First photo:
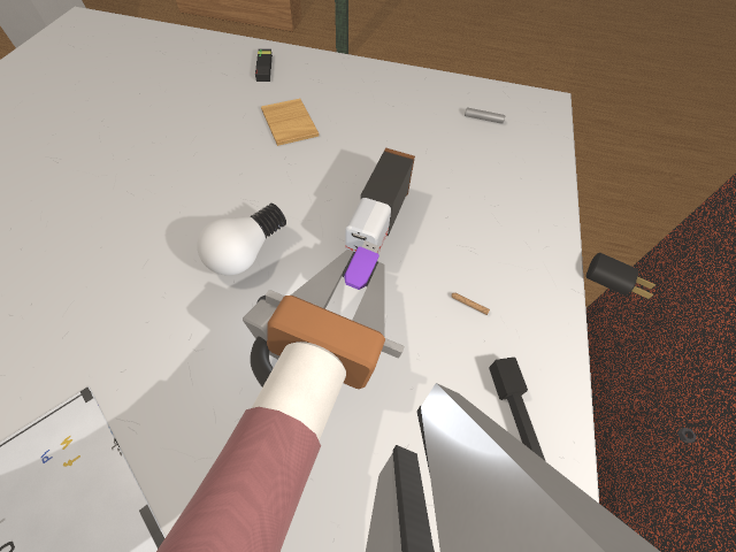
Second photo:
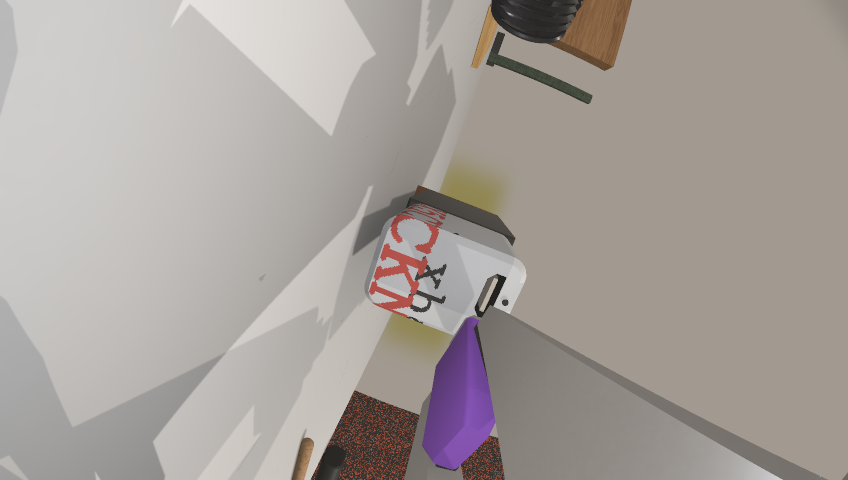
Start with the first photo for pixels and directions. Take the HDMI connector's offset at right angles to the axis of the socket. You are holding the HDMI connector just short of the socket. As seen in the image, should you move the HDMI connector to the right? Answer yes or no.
No
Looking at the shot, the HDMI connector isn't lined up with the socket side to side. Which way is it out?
Right
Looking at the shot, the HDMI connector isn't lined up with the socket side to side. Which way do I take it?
Left
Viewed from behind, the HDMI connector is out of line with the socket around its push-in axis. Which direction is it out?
Clockwise
